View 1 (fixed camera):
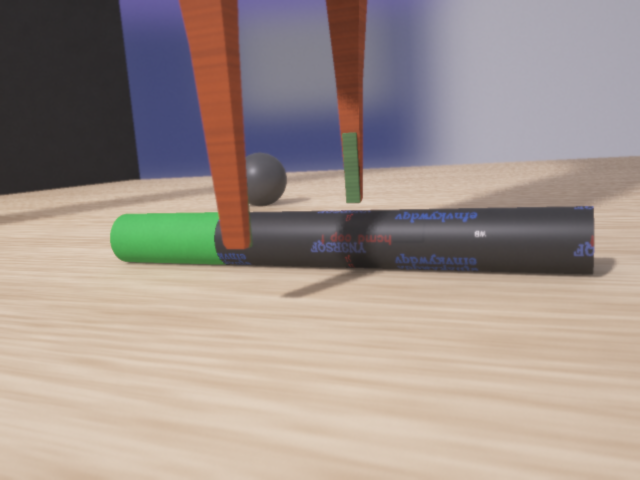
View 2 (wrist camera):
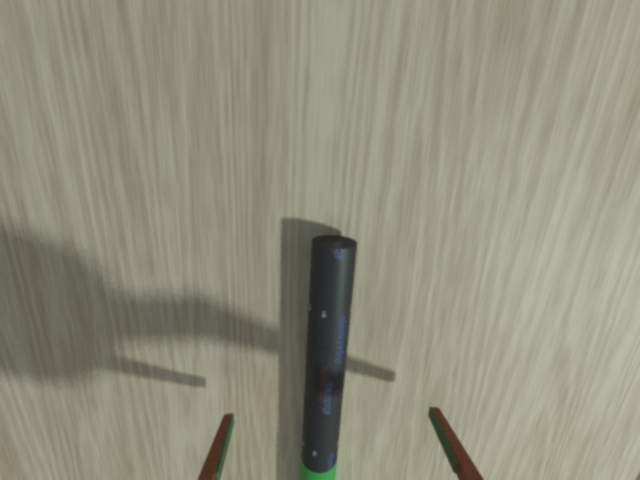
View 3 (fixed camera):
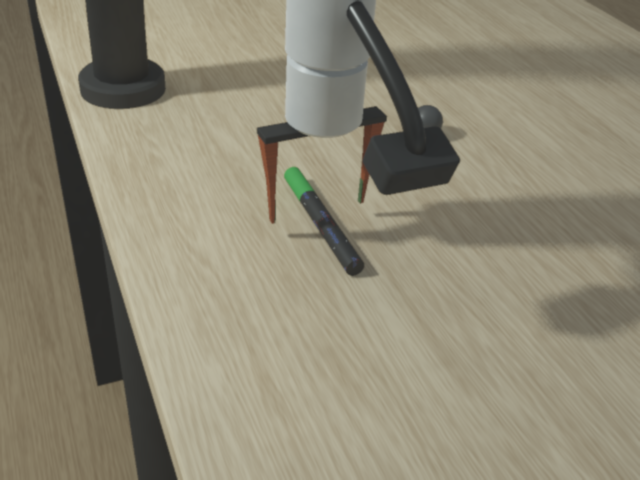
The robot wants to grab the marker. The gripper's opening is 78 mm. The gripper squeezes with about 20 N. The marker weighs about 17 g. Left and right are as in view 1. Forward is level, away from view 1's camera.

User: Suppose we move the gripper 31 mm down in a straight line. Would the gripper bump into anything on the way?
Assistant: Yes.
